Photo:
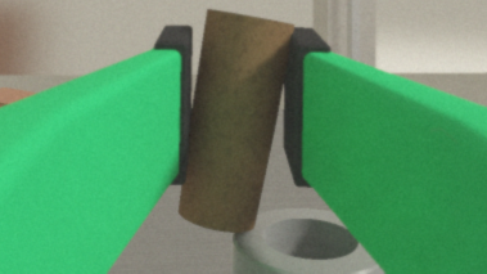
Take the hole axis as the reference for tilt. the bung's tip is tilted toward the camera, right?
yes
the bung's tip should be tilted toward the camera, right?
no
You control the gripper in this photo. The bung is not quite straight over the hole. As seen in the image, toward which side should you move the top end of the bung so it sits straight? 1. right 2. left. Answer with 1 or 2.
2
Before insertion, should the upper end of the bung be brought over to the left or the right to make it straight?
left
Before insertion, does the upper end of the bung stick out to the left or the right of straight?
right
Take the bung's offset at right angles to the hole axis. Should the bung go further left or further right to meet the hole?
right
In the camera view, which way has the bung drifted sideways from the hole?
To the left
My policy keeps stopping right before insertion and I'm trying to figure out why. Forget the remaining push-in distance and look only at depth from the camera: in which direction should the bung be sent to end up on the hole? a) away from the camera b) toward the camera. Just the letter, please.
b
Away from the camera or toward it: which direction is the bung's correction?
Toward the camera.
